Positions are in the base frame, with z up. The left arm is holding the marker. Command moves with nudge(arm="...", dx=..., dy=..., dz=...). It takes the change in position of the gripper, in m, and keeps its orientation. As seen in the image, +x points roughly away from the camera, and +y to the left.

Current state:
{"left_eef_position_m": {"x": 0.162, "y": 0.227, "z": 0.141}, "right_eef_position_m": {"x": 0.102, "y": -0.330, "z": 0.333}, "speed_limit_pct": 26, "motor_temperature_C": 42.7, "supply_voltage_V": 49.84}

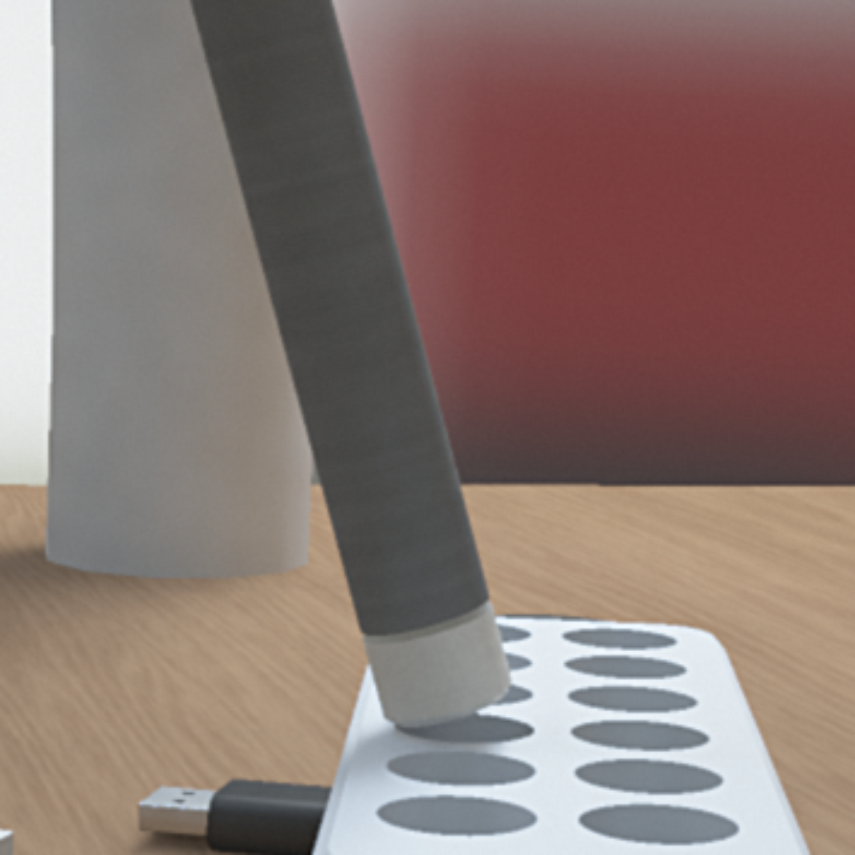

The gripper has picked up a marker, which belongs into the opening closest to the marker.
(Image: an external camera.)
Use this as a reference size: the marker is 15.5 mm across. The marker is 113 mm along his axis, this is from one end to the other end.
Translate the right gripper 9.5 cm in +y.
nudge(arm="right", dx=0.000, dy=0.095, dz=0.000)
